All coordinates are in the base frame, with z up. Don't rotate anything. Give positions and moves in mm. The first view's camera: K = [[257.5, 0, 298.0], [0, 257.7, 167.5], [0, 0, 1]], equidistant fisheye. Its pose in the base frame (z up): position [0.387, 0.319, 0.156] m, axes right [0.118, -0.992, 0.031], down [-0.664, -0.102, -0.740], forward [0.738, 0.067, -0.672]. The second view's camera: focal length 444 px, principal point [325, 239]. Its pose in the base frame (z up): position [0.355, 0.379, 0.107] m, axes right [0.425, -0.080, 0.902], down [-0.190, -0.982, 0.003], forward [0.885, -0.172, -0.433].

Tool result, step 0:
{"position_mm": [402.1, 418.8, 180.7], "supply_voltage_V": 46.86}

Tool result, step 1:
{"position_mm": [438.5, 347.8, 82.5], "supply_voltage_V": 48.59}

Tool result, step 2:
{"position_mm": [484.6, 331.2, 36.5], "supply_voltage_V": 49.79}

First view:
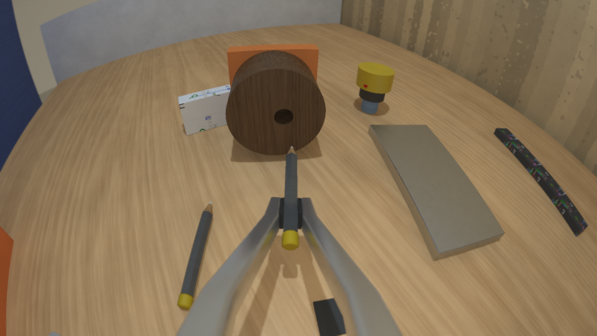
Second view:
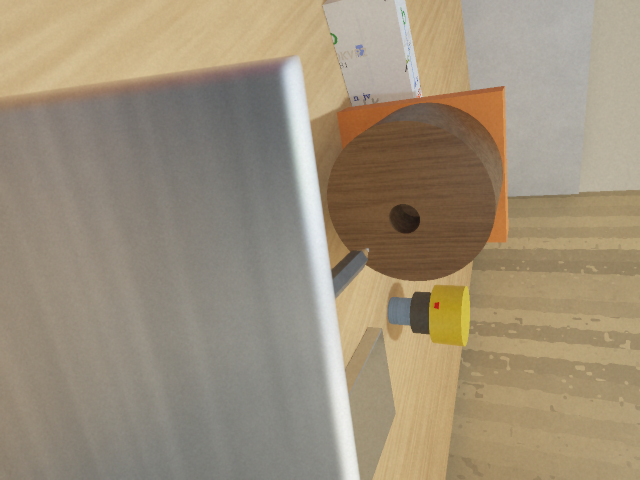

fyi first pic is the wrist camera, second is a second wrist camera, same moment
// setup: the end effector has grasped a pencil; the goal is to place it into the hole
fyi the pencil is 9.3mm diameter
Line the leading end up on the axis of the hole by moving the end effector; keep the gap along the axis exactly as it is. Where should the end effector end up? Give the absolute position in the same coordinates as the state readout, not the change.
[483.6, 335.4, 47.6]
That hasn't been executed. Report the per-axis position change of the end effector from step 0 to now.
[82.5, -87.6, -144.2]
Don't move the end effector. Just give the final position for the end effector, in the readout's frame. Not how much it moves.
[484.6, 331.2, 36.5]
